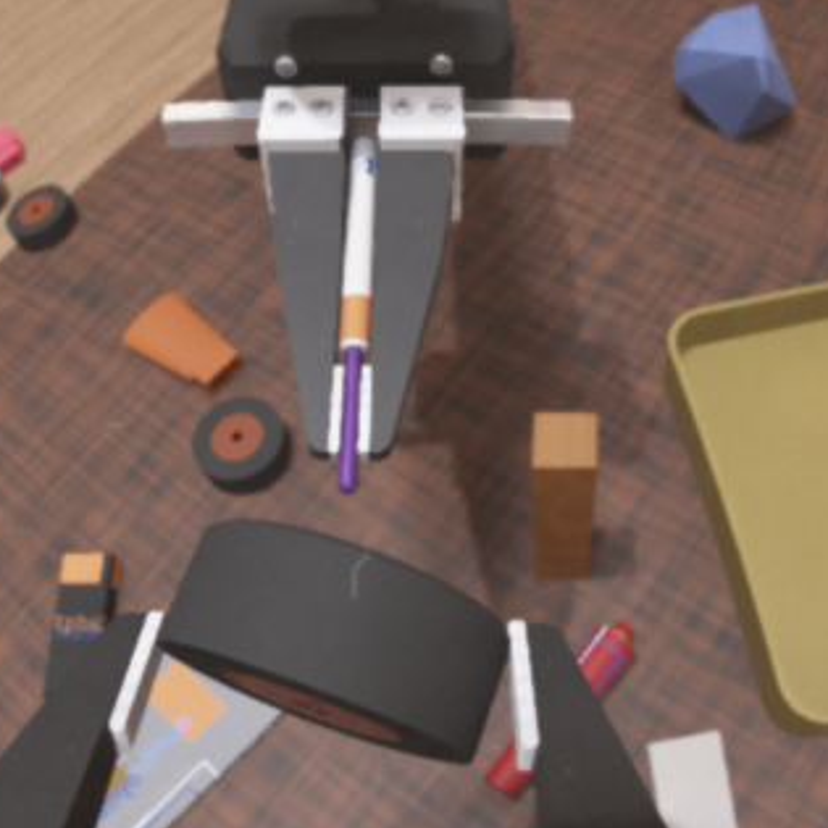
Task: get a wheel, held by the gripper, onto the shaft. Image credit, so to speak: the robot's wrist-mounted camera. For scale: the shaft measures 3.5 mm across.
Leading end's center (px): [356, 590]
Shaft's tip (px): [347, 491]
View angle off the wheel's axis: 76°
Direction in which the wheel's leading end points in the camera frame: [0.35, -0.84, 0.42]
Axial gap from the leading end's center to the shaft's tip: 32.7 mm
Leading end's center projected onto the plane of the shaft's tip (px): [367, 343]
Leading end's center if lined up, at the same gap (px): [337, 682]
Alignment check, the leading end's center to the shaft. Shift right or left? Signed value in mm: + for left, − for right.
1.9
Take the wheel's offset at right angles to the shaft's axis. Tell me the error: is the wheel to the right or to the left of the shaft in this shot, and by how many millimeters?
To the right, 1.9 millimeters
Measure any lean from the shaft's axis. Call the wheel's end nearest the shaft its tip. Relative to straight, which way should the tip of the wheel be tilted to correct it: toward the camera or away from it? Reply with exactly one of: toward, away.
away
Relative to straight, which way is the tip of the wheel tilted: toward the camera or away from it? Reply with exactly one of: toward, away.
toward
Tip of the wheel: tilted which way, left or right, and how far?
18° to the right
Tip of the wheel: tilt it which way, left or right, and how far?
18° to the left
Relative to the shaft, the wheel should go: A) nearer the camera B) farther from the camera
B
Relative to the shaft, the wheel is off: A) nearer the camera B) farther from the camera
A
